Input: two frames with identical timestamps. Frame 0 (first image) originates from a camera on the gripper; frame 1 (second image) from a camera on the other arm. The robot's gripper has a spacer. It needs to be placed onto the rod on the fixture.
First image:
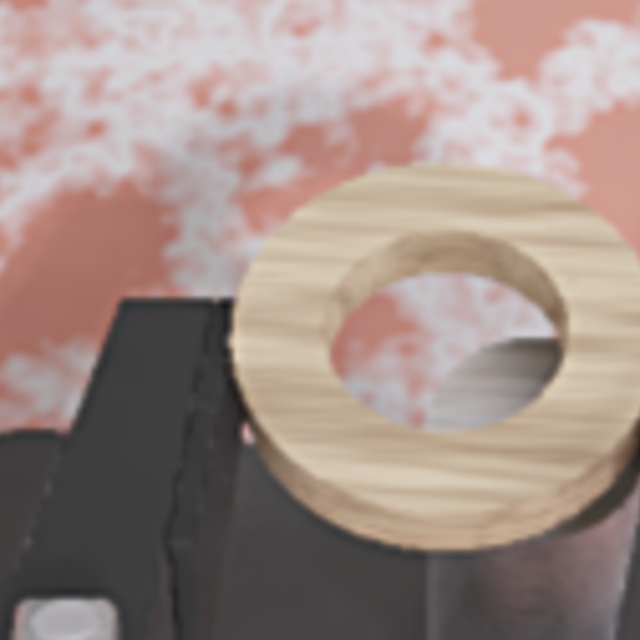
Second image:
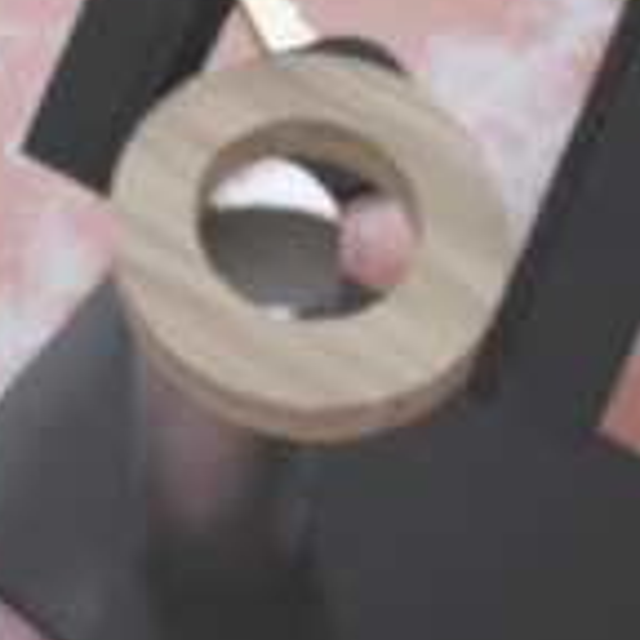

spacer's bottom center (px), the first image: (446, 369)
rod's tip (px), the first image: (537, 435)
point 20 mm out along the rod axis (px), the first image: (545, 334)
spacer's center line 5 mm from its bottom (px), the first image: (446, 338)
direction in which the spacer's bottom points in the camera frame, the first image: [-0.02, 0.57, 0.82]
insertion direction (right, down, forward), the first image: [-0.01, 0.48, 0.88]
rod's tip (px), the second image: (240, 234)
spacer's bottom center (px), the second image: (305, 251)
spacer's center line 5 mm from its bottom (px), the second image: (306, 225)
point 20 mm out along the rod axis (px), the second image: (251, 114)
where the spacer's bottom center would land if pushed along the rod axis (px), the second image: (299, 295)
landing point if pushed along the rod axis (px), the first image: (446, 406)
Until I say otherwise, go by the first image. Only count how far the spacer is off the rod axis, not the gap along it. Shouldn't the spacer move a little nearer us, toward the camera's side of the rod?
Yes
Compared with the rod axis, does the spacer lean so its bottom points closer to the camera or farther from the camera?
closer
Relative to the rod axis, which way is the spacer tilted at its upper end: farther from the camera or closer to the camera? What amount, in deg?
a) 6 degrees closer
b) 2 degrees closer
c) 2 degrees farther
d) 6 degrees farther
d
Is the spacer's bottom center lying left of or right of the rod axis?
left
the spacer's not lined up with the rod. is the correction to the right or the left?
to the right
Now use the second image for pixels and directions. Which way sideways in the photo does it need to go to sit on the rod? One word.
left
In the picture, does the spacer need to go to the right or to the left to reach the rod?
It needs to go to the left.
